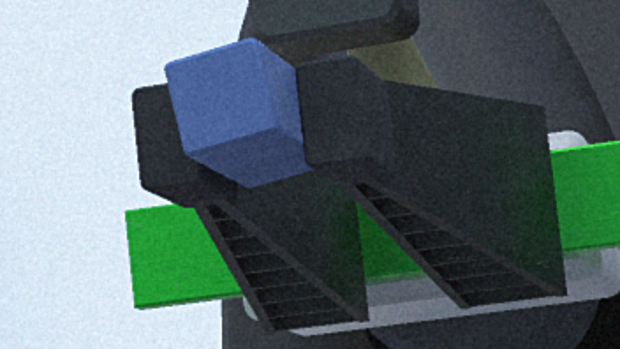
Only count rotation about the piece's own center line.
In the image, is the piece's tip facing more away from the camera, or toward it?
toward

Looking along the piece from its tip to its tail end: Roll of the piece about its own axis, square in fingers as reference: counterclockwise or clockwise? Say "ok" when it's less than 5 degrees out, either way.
counterclockwise
